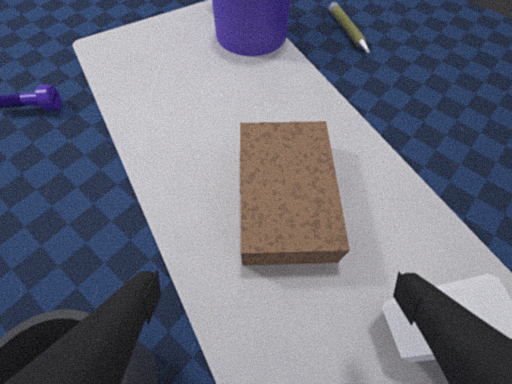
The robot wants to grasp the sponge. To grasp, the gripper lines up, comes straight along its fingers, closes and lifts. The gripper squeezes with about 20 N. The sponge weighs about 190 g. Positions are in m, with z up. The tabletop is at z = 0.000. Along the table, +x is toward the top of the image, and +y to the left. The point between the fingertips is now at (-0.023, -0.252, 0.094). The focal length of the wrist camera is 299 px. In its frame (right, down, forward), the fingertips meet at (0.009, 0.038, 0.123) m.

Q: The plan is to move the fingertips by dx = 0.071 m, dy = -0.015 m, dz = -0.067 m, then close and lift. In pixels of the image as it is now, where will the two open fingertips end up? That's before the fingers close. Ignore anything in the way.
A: (221, 201) and (355, 202)

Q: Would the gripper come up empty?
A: No.
